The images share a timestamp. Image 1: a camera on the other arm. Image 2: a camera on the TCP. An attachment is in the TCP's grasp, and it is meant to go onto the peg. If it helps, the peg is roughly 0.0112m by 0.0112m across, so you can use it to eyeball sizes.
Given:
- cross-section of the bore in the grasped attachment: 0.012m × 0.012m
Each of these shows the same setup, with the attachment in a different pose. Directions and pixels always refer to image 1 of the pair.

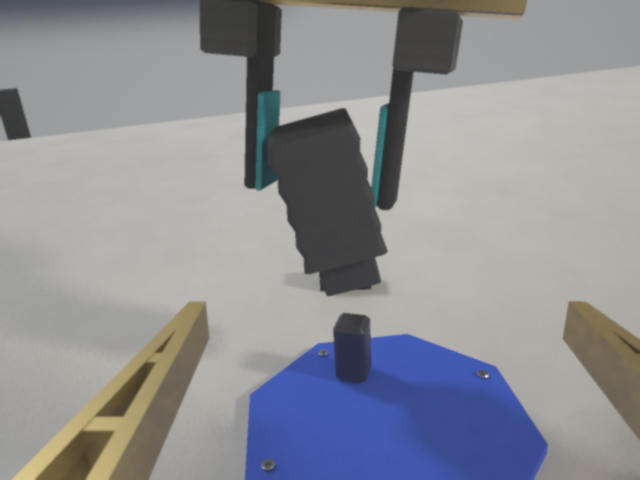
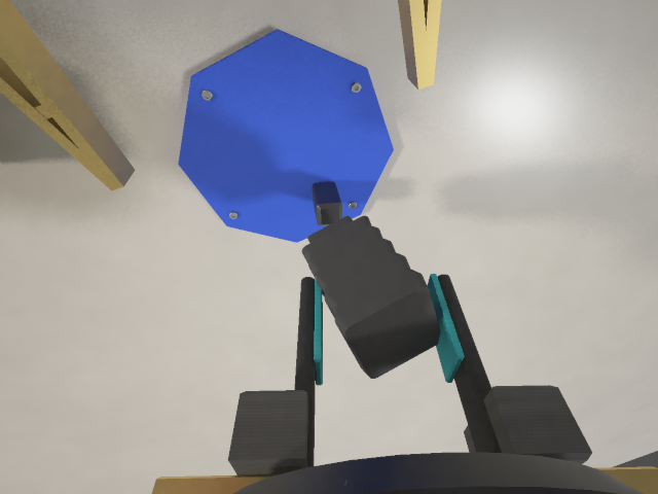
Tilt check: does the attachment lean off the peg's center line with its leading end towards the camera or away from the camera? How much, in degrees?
Away, 3.1°
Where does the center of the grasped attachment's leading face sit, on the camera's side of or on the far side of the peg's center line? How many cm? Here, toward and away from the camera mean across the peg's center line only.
Far side, 0.3 cm
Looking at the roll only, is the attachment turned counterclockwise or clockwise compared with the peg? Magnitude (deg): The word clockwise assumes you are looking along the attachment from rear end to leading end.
Counterclockwise, 19.6°
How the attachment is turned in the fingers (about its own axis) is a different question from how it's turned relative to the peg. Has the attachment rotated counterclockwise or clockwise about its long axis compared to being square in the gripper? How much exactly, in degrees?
Counterclockwise, 21.2°
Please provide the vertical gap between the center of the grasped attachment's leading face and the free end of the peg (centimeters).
1.5 cm

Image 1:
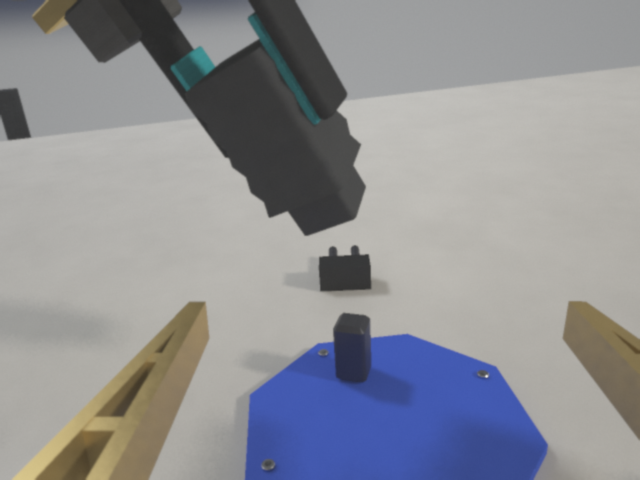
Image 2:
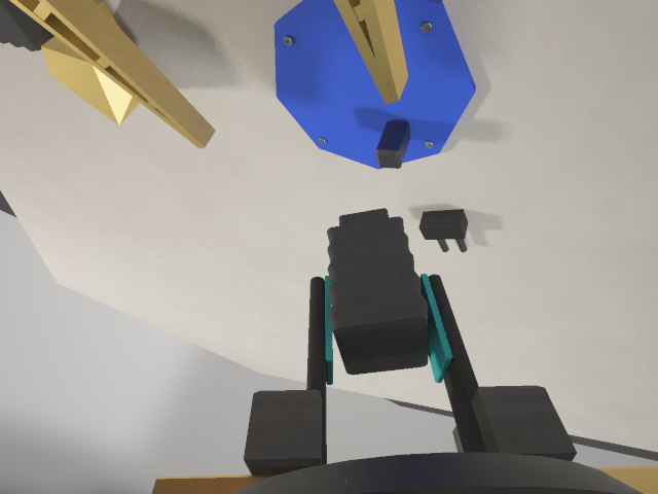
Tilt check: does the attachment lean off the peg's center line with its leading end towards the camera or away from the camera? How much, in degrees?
Away, 7.5°
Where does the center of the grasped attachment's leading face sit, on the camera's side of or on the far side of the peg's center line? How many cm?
Camera's side, 0.3 cm
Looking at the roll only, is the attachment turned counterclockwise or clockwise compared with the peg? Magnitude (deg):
Clockwise, 1.0°
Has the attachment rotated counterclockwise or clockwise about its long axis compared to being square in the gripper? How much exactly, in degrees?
Counterclockwise, 10.7°
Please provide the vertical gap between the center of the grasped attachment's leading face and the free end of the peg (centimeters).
4.1 cm
